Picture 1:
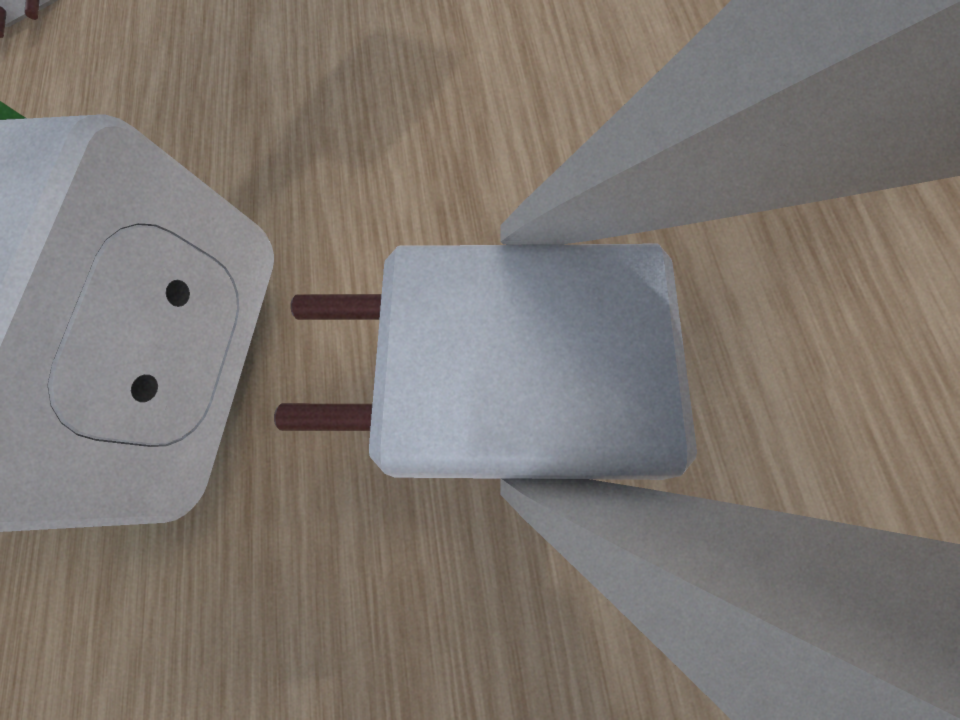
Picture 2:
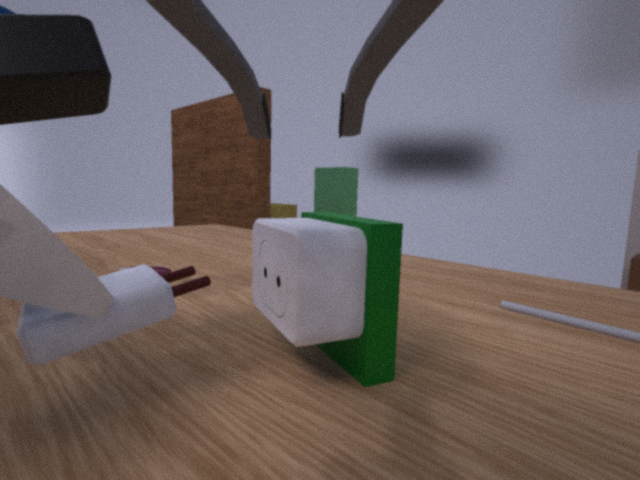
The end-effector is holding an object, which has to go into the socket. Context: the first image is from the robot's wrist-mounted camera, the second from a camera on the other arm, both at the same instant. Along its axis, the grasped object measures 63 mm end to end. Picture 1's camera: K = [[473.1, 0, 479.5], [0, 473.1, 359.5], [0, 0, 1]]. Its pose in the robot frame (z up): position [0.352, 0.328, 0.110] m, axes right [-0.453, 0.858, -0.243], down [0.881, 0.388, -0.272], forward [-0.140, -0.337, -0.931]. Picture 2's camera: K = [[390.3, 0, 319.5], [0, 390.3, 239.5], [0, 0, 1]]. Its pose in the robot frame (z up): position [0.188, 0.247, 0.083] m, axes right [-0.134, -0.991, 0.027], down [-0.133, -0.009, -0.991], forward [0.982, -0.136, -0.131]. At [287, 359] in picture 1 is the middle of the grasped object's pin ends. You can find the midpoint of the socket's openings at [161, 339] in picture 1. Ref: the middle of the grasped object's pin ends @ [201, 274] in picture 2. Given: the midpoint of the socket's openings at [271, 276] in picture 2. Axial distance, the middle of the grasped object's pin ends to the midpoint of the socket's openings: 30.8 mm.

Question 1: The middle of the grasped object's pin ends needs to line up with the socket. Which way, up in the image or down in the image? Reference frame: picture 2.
down
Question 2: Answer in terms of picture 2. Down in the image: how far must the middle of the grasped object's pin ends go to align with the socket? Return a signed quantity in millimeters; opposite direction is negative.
+3.1
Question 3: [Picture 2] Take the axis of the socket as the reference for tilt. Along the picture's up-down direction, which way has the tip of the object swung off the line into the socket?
Upward
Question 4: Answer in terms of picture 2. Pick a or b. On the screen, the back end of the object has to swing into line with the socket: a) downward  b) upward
b
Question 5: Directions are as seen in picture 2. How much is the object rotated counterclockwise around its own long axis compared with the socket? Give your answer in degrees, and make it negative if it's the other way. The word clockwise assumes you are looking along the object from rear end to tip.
-3
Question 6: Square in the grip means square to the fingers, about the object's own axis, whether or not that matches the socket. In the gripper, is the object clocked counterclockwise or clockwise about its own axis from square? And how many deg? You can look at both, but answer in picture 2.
clockwise, 18°
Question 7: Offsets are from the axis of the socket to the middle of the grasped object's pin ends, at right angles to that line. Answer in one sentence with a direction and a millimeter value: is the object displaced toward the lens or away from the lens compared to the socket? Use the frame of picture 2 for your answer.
It is displaced 0.8 mm away from the lens.
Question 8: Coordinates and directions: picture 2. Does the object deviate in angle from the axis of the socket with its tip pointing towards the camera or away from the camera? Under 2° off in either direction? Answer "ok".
away
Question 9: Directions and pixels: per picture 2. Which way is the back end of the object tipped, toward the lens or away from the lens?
Toward the lens
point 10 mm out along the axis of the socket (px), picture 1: [203, 344]
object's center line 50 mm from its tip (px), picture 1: [592, 359]
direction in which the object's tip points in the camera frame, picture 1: [-1.00, 0.00, 0.03]
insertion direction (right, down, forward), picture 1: [-0.95, -0.10, 0.28]
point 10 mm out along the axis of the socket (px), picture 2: [250, 278]
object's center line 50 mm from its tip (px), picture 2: [66, 317]
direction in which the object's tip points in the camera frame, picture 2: [0.81, -0.26, 0.53]
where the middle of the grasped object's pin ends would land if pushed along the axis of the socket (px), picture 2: [270, 270]
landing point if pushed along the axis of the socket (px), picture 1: [145, 342]
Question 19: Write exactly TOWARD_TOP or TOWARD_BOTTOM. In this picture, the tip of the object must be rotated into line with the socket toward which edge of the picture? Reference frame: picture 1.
TOWARD_TOP
